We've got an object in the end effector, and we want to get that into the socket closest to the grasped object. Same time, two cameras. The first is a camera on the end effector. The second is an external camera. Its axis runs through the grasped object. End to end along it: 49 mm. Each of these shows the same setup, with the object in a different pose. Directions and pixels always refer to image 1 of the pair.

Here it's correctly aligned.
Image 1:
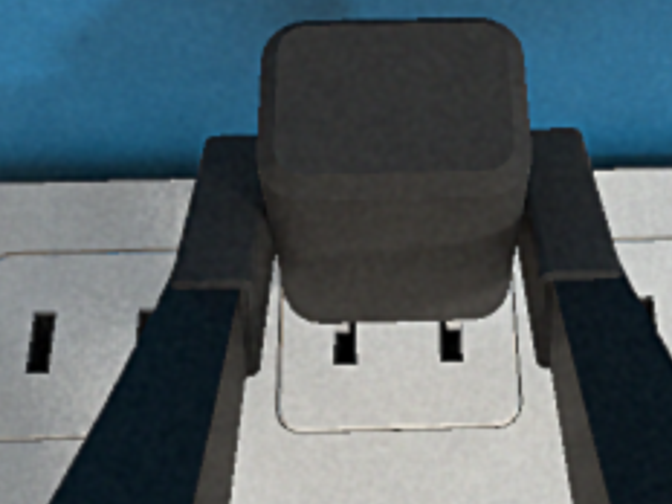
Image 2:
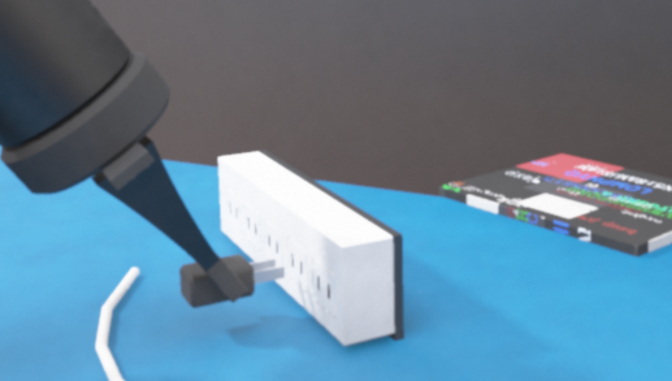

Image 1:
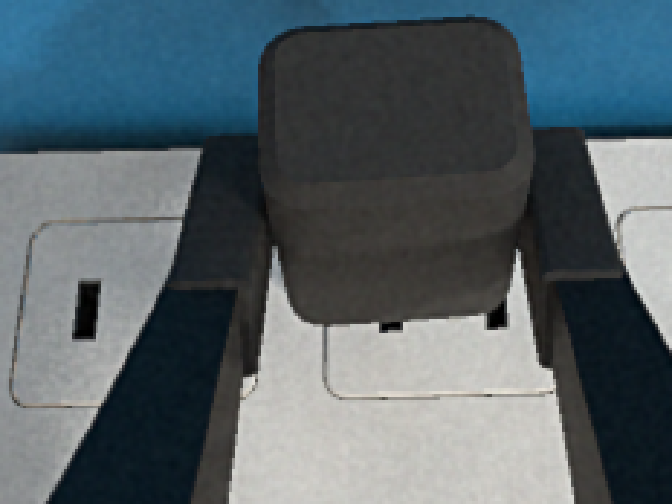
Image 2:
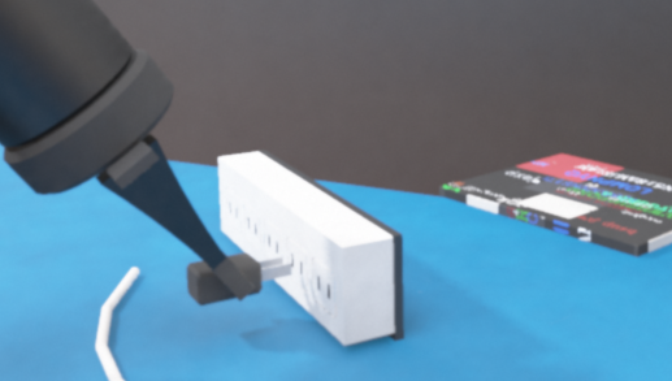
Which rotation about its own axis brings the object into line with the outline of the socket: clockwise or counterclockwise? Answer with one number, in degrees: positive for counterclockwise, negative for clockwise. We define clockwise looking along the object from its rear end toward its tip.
-3
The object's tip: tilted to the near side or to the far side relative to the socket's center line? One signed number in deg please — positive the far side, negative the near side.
0
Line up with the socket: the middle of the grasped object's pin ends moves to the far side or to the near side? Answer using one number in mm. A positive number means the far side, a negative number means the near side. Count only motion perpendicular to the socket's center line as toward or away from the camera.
3
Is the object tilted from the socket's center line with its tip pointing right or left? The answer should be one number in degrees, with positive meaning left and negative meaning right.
0
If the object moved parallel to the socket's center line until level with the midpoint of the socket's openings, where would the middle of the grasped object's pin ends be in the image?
(397, 322)
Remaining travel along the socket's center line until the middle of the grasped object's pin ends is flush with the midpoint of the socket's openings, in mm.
7 mm
